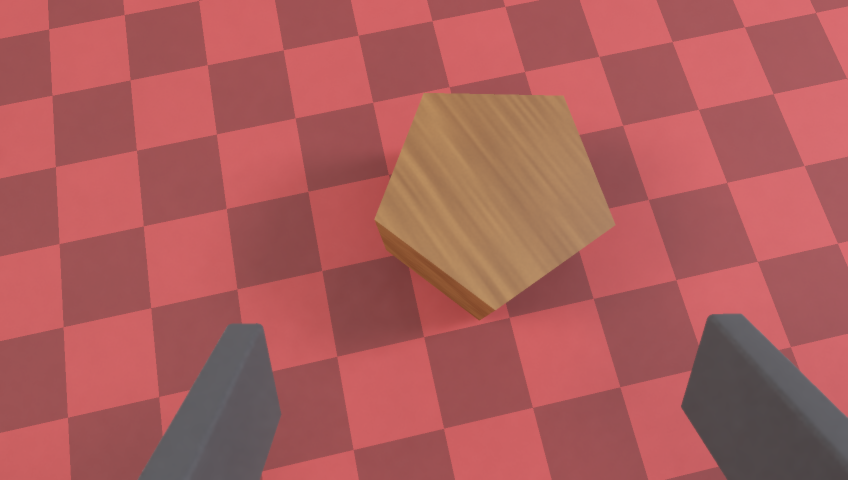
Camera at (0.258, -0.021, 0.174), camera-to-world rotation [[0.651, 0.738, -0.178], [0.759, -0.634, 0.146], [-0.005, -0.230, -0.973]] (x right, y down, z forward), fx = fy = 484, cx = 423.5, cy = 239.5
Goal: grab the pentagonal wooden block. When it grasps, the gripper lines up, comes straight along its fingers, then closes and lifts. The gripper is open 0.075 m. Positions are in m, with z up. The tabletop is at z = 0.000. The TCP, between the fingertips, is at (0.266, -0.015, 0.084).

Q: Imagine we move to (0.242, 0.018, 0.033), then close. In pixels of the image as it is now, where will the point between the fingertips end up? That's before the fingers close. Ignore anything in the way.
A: (490, 224)

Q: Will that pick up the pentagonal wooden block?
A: Yes

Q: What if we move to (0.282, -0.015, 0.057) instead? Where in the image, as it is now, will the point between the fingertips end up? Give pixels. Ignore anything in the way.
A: (516, 417)

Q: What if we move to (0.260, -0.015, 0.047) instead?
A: (449, 342)
